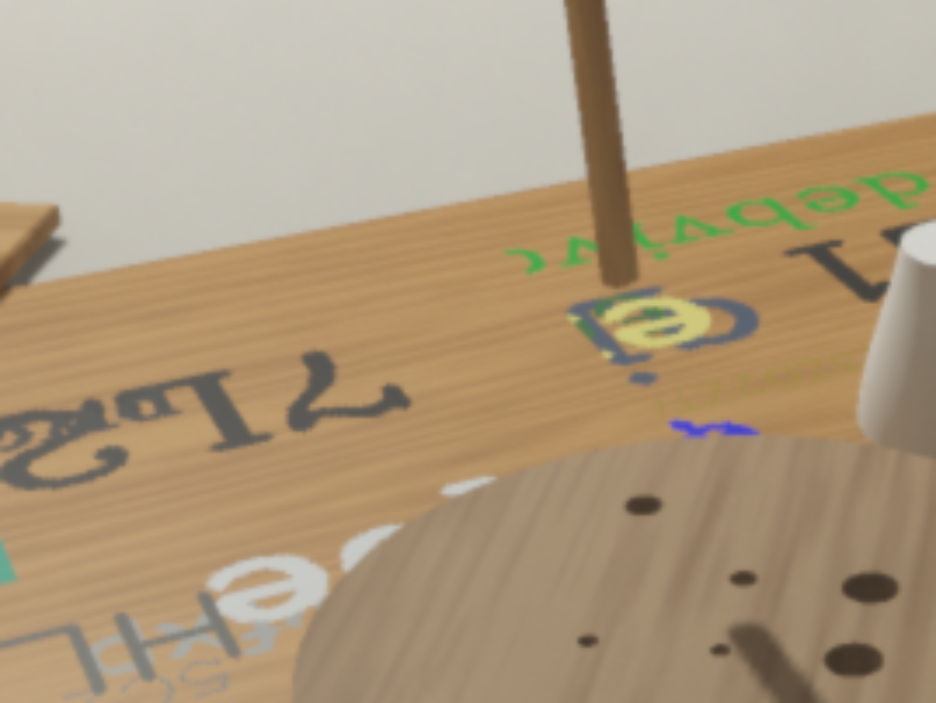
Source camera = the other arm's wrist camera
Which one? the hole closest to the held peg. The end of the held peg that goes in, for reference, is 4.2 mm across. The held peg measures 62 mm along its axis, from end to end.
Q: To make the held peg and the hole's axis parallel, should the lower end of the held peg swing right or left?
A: Left
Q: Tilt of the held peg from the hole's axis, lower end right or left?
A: Right
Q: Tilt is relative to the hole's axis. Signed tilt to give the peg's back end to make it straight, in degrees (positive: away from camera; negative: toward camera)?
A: +4°
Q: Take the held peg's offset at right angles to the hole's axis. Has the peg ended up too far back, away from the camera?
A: No
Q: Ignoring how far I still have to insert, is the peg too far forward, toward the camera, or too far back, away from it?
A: It's too far forward.
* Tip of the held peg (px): (620, 279)
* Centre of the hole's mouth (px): (643, 505)
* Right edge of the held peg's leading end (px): (639, 277)
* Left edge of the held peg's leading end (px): (601, 281)
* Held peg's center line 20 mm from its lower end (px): (599, 115)
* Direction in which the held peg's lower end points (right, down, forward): [0.05, 0.87, 0.49]
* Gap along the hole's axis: 30 mm
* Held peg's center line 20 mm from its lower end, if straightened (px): (613, 108)
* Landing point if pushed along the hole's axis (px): (629, 513)
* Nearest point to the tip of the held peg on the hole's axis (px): (635, 272)
